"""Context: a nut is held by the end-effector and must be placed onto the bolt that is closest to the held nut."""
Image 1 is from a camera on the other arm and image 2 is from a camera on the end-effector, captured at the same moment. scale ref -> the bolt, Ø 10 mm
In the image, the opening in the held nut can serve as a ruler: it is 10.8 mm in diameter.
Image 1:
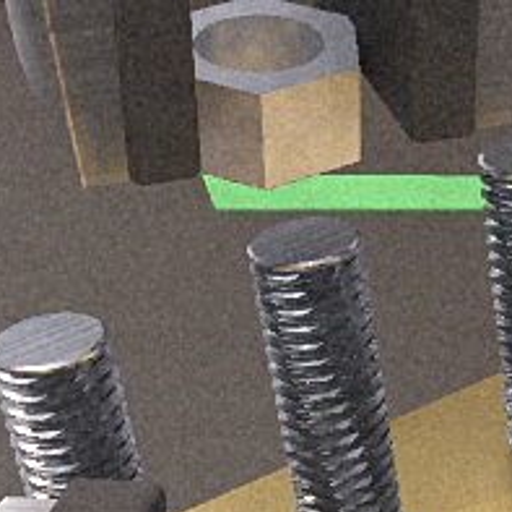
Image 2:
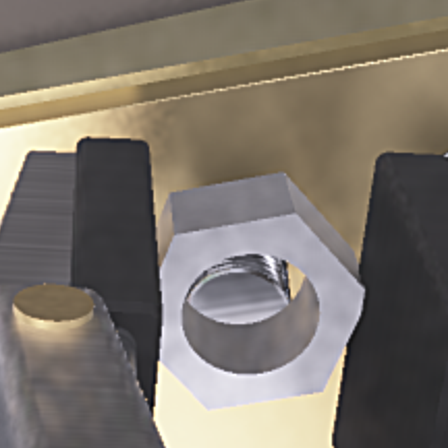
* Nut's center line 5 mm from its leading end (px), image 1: [261, 83]
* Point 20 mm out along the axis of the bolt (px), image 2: [238, 409]
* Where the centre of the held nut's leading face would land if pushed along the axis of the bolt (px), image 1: [276, 211]
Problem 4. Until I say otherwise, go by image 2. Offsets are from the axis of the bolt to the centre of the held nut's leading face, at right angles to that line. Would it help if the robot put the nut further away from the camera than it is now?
Yes
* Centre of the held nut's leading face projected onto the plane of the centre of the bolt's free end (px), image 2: [240, 244]
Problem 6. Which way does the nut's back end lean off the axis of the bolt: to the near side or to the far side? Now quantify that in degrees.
9° to the far side
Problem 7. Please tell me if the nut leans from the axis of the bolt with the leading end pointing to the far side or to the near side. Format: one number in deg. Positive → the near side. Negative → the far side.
+9
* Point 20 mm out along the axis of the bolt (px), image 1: [263, 1]
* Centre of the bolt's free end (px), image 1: [303, 239]
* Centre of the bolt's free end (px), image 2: [237, 320]
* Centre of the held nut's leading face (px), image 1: [263, 138]
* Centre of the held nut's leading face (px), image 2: [240, 267]
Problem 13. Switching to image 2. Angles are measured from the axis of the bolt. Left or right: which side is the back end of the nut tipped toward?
Right
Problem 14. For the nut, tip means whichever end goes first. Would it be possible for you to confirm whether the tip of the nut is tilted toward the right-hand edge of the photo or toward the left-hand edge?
It is tilted toward the left-hand edge.
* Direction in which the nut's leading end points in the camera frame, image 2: [0.04, -0.45, 0.89]
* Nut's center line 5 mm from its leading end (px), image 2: [246, 295]
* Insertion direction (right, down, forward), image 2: [0.13, -0.31, 0.94]
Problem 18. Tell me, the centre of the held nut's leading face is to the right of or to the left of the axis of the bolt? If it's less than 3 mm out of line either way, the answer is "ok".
ok
